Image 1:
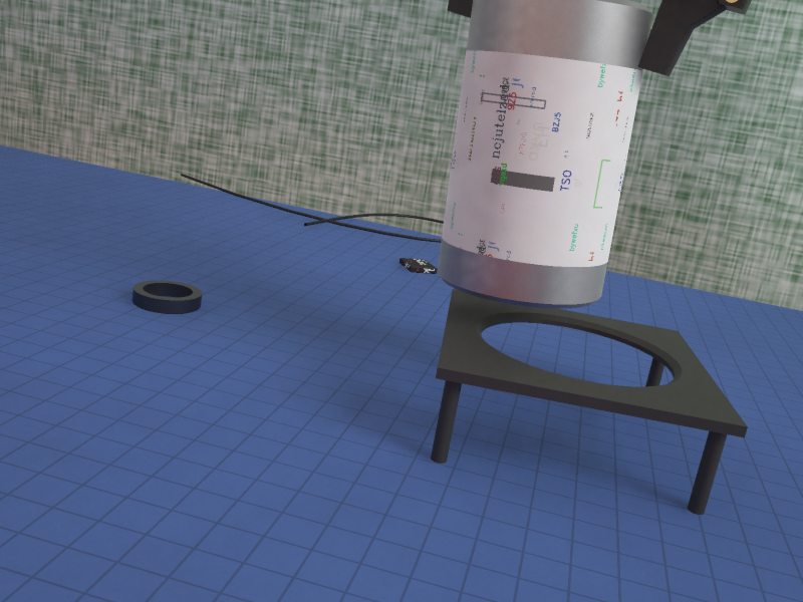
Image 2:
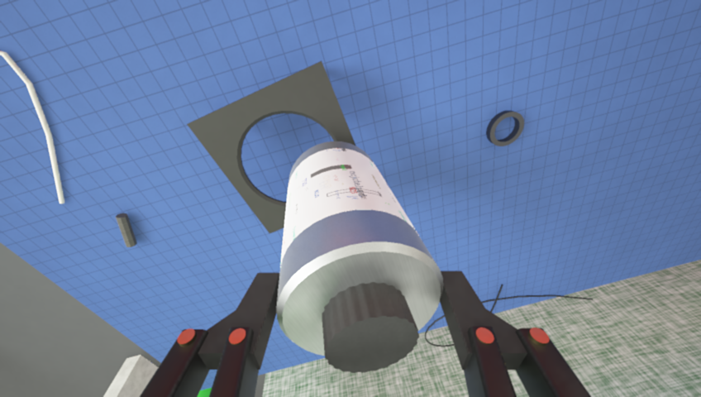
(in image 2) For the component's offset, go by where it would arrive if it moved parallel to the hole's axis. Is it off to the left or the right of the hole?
right
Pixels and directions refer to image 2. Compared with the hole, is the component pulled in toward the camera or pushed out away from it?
Pushed out
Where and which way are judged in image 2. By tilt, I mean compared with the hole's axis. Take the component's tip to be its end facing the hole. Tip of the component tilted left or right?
Left
